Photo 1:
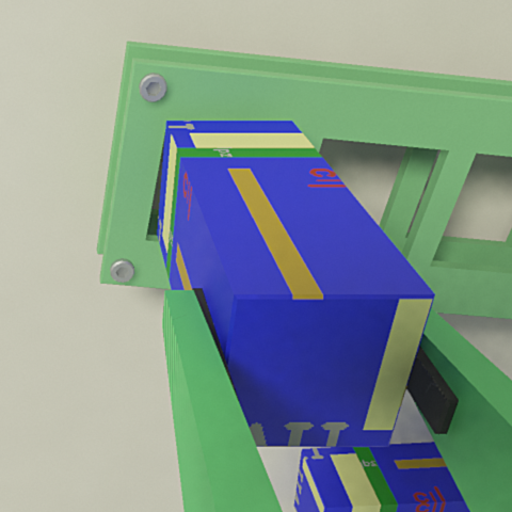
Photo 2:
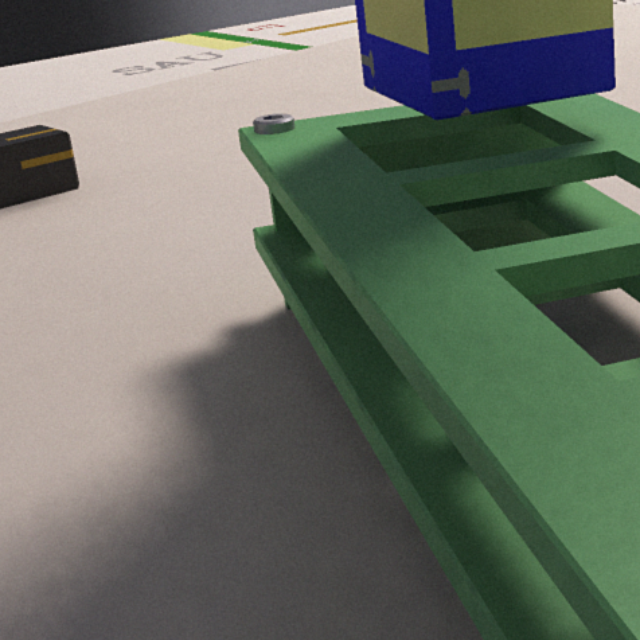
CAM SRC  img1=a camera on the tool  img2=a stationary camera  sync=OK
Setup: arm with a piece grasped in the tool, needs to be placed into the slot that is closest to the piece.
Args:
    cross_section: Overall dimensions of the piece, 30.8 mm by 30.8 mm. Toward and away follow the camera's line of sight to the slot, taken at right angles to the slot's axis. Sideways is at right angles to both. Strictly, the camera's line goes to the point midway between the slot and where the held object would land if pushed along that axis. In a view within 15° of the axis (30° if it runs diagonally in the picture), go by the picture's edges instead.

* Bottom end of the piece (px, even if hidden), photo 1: [221, 179]
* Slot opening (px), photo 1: [217, 190]
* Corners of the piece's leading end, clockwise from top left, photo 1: [168, 122], [289, 122], [270, 231], [159, 231]
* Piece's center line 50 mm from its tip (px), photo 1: [267, 274]
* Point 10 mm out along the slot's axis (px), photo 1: [224, 205]
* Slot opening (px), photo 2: [459, 133]
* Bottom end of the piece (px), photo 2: [485, 89]
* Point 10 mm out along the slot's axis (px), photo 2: [454, 72]
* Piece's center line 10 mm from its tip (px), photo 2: [481, 27]
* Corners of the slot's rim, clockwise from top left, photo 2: [335, 127], [520, 101], [595, 140], [386, 172]
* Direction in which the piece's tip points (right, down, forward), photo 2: [0.06, 0.93, 0.37]
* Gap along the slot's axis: 6.2 mm
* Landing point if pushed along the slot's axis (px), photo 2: [488, 127]
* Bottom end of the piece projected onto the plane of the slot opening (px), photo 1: [217, 170]
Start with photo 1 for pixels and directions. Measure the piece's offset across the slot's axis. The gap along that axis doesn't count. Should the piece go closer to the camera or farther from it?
Farther
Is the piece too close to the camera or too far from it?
Too close
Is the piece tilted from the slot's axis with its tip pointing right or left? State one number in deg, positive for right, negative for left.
0
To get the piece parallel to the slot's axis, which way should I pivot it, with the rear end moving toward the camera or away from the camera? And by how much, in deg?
0°
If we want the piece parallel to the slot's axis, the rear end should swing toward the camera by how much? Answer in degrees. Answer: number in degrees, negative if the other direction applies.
0
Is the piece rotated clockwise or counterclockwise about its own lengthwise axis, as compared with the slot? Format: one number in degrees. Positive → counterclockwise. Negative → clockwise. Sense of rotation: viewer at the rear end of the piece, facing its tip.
+6
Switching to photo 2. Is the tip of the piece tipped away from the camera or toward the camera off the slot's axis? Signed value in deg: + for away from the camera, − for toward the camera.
0
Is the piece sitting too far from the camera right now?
Yes
